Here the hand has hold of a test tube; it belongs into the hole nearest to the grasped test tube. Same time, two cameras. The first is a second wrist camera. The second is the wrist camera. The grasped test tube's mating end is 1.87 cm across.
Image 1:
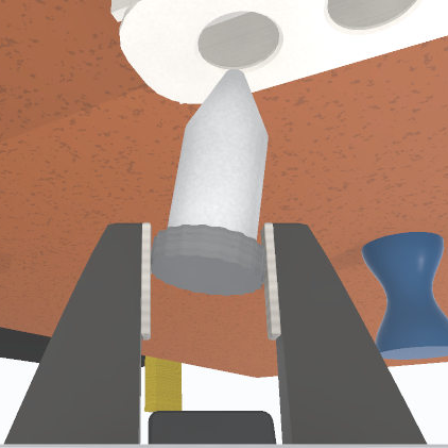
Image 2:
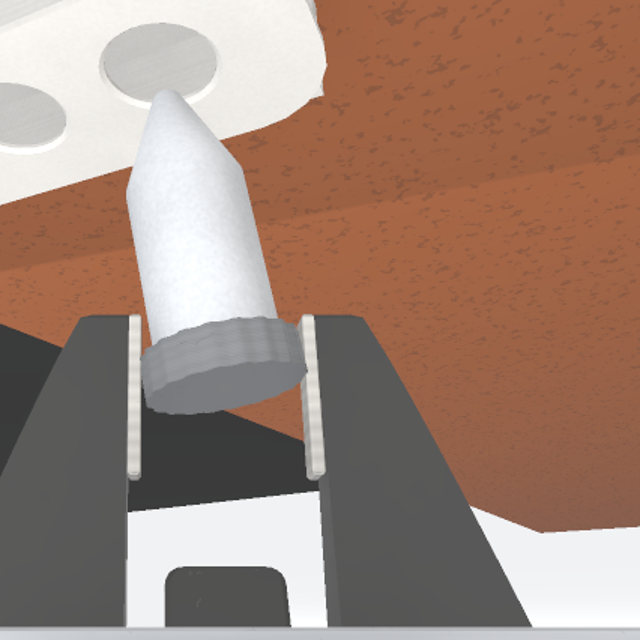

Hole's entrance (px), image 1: (238, 45)
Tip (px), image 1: (234, 75)
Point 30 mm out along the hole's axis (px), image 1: (245, 156)
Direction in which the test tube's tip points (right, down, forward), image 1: [0.17, -0.92, 0.34]
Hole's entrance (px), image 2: (160, 69)
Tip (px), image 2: (166, 99)
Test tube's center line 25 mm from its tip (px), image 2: (194, 233)
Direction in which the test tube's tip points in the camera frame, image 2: [-0.17, -0.93, 0.32]
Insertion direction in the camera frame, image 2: [0.00, -0.94, 0.33]
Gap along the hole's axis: 7.4 mm
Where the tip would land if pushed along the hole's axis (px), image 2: (166, 62)
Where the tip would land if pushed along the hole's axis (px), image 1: (233, 50)
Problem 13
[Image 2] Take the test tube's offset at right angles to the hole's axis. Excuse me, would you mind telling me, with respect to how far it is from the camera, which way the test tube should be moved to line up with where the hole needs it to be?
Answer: Farther from the camera
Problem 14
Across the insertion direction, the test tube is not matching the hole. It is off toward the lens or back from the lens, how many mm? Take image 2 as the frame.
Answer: Toward the lens, 1.7 mm.
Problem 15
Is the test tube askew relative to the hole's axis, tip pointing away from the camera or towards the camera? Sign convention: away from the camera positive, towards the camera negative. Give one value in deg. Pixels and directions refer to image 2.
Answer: -1
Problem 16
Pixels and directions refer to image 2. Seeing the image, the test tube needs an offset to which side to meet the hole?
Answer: The left
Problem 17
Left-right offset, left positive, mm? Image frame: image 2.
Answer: -1.0 mm
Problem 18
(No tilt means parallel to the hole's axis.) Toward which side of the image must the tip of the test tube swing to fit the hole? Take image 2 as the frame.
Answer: Right
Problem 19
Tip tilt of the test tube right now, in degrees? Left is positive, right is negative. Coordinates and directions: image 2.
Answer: +10°
